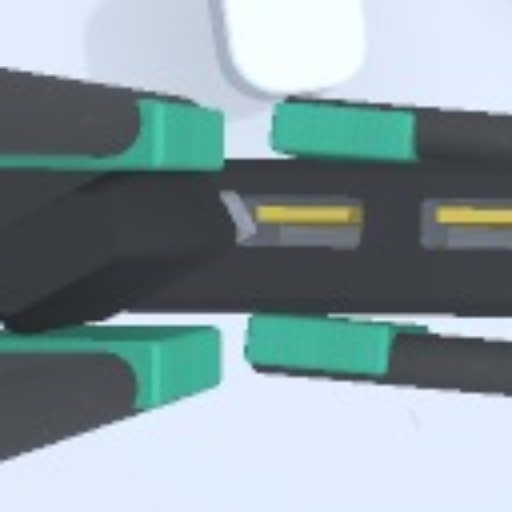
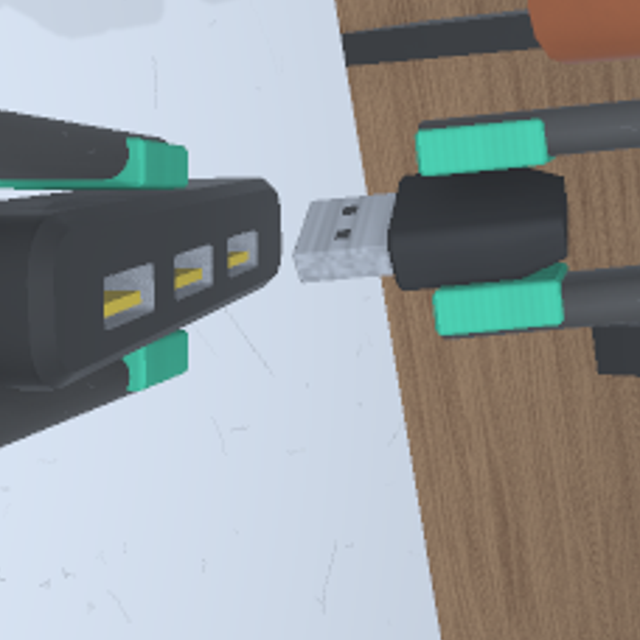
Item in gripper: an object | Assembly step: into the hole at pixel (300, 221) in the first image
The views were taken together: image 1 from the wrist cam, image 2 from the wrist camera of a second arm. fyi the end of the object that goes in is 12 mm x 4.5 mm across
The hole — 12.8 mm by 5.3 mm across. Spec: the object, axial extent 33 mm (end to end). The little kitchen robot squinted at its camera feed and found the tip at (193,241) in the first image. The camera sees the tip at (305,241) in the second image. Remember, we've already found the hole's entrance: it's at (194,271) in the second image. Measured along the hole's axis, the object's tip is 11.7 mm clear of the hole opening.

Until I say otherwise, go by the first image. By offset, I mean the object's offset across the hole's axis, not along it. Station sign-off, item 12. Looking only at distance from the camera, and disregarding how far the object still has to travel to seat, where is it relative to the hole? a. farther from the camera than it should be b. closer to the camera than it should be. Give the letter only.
a
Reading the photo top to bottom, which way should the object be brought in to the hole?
Toward the top
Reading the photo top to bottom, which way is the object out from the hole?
Toward the bottom
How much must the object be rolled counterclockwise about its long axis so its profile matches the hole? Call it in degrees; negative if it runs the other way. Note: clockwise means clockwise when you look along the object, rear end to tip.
-29.7
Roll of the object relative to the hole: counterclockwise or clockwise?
Counterclockwise
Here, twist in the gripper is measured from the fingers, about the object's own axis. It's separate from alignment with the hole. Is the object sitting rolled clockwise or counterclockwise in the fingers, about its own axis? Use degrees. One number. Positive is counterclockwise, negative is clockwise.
29.7
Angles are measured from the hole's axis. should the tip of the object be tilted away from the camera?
no
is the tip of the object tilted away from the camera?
yes
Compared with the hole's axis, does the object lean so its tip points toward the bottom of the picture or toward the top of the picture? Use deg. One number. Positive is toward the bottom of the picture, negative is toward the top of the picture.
-4.7
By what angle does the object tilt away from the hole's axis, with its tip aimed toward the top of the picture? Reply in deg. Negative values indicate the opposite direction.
4.7
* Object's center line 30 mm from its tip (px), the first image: (59,252)
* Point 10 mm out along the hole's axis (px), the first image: (267,214)
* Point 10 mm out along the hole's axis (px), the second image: (278,270)
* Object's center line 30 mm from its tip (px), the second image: (543,218)
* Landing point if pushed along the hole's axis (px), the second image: (211,242)
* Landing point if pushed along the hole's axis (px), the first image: (237,247)
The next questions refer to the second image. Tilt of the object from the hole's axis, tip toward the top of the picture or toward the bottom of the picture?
Down
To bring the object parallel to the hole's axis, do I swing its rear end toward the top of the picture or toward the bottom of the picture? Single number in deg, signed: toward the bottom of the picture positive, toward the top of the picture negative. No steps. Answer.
4.9
